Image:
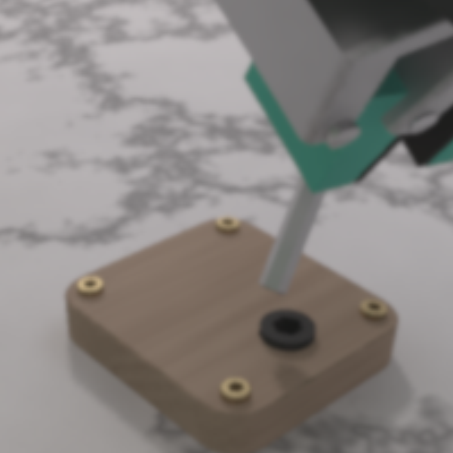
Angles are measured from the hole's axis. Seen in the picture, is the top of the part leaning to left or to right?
right

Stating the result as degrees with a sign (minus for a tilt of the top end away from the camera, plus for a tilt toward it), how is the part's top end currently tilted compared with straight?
-31°

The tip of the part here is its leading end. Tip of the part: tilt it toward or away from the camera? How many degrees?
Away, 31°

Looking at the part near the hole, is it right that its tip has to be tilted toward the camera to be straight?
No

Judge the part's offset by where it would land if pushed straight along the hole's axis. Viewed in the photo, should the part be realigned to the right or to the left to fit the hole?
Right
